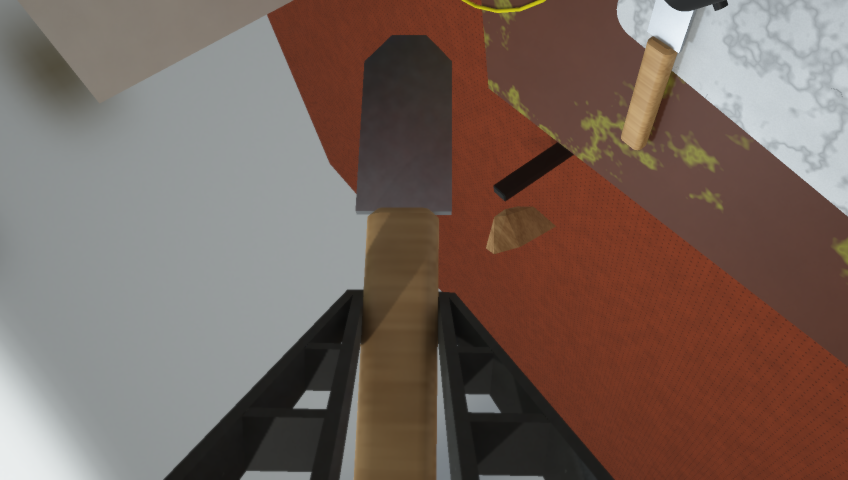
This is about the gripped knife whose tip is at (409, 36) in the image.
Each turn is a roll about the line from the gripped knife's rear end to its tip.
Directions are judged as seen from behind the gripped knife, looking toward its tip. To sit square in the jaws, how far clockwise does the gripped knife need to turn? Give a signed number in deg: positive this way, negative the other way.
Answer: +4
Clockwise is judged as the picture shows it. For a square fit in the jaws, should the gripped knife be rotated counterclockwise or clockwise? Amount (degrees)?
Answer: clockwise, 4°
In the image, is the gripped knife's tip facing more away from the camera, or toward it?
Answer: away
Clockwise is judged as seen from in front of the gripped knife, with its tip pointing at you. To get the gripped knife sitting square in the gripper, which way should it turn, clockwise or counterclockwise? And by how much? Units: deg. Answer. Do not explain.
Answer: counterclockwise, 4°
